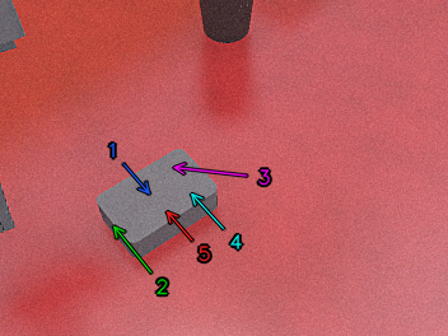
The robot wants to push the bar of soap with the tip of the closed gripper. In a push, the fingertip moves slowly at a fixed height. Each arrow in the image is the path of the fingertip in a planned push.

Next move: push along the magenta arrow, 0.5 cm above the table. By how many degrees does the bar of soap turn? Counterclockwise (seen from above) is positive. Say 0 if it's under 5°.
21
